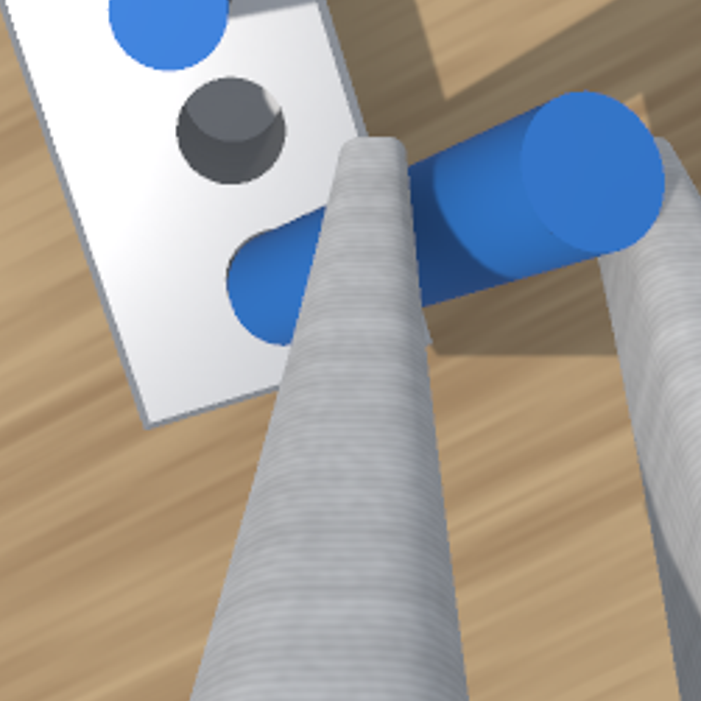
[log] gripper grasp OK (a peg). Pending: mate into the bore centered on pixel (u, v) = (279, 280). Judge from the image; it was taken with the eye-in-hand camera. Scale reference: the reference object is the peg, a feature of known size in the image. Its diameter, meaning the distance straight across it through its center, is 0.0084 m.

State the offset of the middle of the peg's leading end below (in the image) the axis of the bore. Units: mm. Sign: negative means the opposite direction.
-5.5
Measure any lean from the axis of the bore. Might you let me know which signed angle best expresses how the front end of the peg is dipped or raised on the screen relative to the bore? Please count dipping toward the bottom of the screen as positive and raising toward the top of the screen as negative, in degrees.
+23°
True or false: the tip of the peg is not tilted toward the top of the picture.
True
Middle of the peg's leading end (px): [281, 288]
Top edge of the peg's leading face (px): [273, 232]
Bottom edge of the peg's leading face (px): [290, 345]
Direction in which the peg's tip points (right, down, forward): [-0.35, 0.24, 0.91]
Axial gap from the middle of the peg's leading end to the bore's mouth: 21.6 mm
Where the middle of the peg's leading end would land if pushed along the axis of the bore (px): [276, 218]
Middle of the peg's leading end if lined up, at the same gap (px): [284, 360]
